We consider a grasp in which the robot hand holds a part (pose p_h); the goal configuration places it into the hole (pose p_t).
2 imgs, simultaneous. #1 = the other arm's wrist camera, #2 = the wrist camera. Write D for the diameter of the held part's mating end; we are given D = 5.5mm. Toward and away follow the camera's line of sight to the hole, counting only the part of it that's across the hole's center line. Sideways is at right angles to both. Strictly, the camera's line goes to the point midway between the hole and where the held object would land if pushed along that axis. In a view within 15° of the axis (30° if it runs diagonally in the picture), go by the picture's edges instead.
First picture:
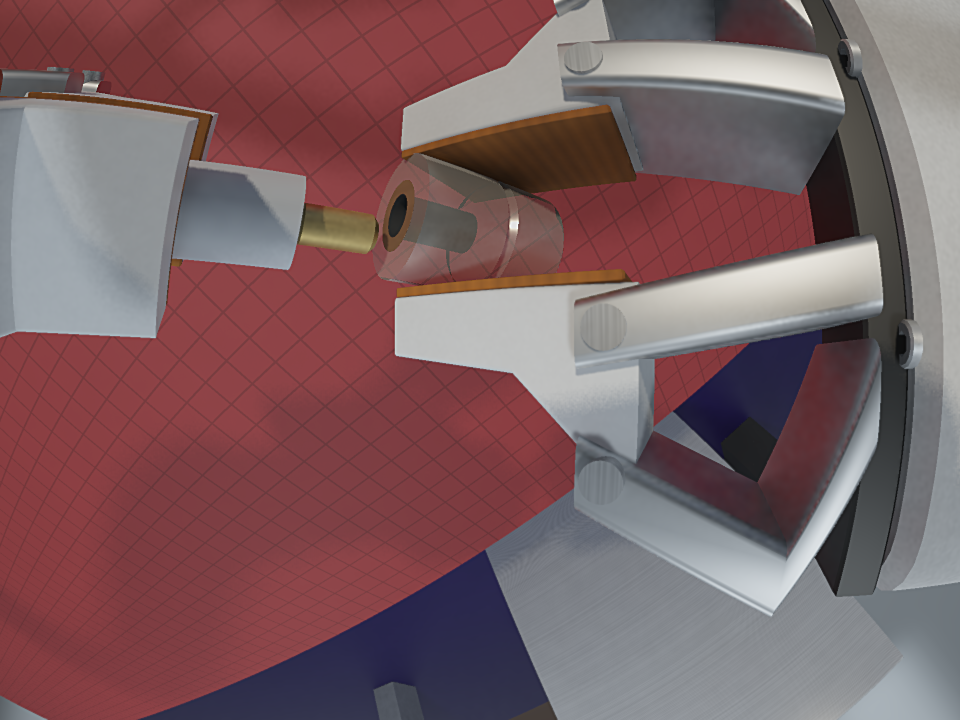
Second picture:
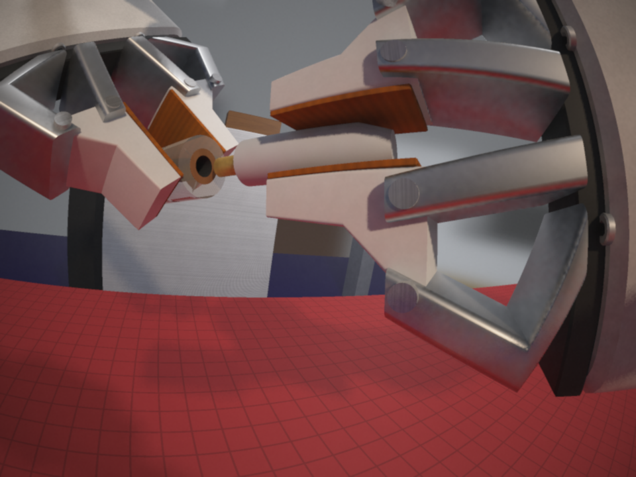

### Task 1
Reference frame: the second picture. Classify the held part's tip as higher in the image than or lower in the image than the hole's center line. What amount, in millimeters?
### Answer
1 mm lower
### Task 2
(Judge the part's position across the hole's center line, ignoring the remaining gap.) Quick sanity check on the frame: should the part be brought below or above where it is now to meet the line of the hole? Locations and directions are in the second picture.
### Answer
Above
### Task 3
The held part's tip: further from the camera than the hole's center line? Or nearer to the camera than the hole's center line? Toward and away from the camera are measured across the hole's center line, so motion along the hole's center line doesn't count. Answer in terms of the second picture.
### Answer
Further
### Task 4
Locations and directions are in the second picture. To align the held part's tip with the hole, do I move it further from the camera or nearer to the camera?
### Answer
Nearer
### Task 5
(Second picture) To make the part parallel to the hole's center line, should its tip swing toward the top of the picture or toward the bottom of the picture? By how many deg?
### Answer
2° down
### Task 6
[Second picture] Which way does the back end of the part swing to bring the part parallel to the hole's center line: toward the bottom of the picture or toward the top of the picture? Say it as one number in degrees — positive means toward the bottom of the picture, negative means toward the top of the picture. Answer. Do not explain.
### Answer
-2
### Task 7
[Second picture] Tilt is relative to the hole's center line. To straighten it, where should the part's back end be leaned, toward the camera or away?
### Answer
It should be leaned toward the camera.
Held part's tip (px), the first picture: (374, 235)
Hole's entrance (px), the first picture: (397, 215)
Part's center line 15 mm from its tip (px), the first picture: (265, 218)
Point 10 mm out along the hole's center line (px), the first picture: (327, 199)
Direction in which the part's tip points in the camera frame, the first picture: [0.84, 0.06, 0.54]
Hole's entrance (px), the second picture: (203, 166)
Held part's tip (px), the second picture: (218, 167)
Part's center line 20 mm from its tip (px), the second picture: (278, 159)
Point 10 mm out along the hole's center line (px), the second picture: (229, 160)
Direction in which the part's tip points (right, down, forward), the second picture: [-0.91, -0.03, 0.41]
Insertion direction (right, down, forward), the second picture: [-0.89, -0.01, 0.45]
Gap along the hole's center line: 2 mm
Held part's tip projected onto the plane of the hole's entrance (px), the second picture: (212, 169)
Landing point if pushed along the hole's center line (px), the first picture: (389, 238)
